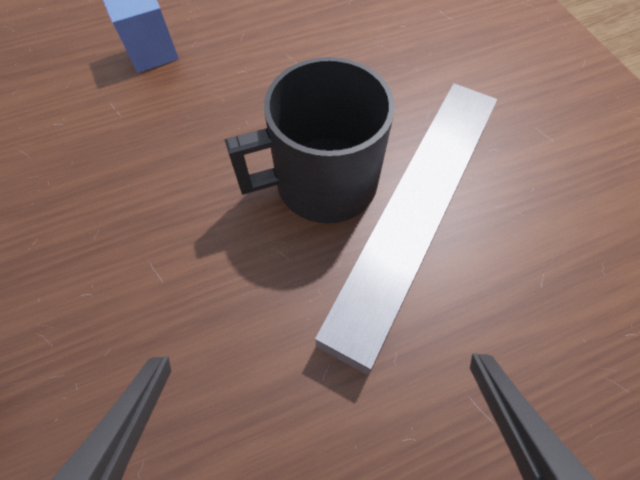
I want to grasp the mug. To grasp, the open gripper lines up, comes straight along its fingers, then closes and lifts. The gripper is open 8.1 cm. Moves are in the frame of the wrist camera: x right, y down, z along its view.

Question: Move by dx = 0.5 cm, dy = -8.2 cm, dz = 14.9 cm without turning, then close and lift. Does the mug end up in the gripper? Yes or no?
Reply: No

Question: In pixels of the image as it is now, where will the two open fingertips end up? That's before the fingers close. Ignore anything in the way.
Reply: (264, 163) and (392, 162)
